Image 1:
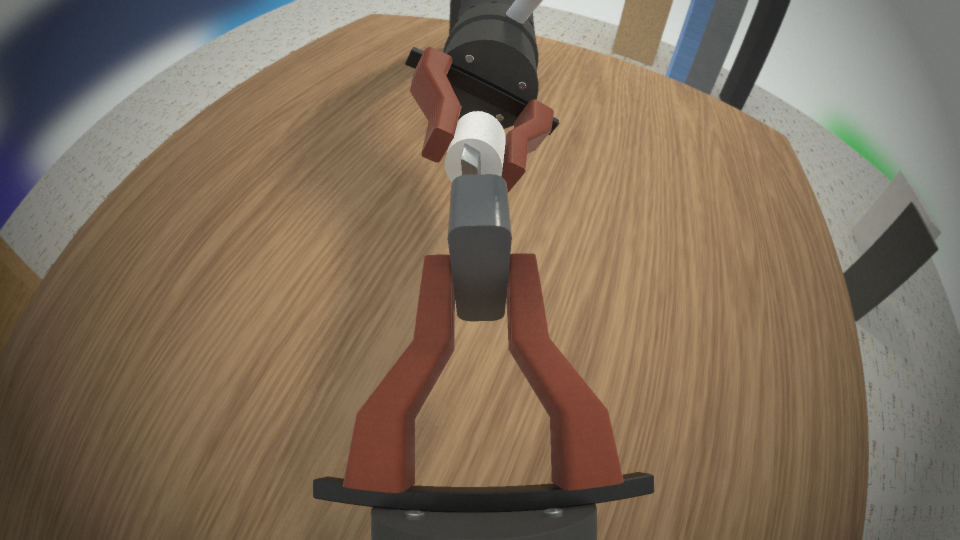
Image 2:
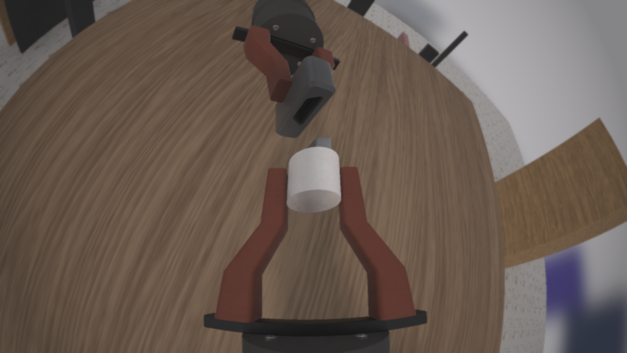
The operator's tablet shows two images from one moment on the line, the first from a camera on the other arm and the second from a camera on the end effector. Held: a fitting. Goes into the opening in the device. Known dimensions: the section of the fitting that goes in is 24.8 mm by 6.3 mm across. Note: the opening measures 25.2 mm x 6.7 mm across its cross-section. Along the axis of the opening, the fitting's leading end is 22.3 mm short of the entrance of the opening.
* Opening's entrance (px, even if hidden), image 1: (481, 219)
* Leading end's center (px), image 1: (470, 183)
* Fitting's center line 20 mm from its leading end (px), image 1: (476, 153)
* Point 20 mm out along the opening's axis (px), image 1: (480, 181)
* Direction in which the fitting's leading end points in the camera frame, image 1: [-0.11, 0.82, -0.57]
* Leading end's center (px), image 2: (313, 147)
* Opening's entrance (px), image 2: (305, 110)
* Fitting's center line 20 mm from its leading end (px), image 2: (313, 181)
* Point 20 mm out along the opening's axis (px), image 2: (308, 140)
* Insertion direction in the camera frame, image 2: [-0.09, -0.91, 0.40]
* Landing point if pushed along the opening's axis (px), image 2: (309, 114)
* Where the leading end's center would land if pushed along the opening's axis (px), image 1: (469, 224)
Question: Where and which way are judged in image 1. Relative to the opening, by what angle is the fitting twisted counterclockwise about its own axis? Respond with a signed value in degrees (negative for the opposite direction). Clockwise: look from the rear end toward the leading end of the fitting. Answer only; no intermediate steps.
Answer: -1
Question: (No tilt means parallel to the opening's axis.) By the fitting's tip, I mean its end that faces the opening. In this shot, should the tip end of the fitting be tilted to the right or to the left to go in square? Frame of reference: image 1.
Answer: It should be tilted to the right.
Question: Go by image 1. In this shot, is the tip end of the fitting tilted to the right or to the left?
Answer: It's tilted to the left.
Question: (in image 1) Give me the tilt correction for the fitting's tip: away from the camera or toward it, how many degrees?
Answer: Toward the camera, 2°
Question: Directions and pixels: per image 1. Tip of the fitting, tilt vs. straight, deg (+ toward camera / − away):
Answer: -2°
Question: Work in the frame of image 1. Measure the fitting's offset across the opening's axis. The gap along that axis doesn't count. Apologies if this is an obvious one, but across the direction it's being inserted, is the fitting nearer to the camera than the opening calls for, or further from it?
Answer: further
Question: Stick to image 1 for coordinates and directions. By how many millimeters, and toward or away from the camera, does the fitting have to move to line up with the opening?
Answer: 2.6 mm toward the camera.
